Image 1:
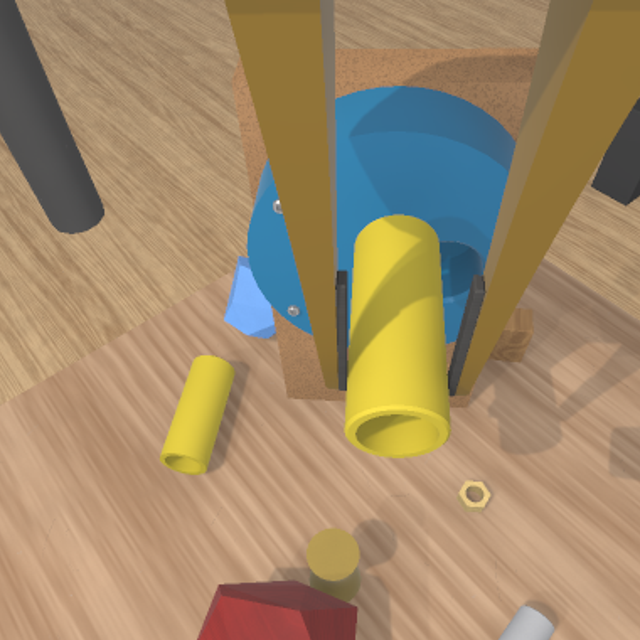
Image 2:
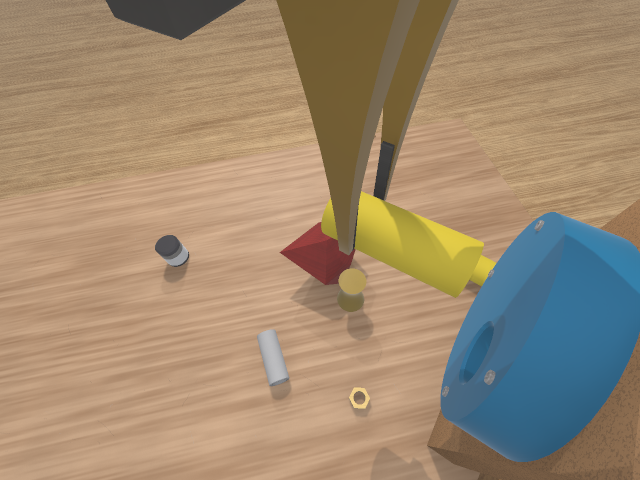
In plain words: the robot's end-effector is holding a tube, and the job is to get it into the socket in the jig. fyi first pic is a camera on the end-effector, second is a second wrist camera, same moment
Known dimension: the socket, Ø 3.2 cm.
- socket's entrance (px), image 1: (442, 274)
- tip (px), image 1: (396, 249)
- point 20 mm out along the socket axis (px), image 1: (444, 310)
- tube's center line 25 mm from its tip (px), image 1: (396, 304)
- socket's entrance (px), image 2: (475, 351)
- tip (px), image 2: (468, 270)
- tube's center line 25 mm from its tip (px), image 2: (417, 247)
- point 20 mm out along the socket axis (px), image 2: (437, 330)
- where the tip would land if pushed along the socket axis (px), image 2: (519, 294)
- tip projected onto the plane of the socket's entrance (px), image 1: (397, 205)

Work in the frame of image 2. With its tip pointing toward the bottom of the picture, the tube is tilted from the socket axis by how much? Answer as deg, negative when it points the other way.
-1

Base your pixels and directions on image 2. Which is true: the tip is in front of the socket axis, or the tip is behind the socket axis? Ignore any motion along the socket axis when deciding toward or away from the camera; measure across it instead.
in front

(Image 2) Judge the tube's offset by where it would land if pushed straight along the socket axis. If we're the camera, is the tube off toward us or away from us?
toward us

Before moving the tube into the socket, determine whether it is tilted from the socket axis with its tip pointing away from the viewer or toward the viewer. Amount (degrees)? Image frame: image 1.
0°
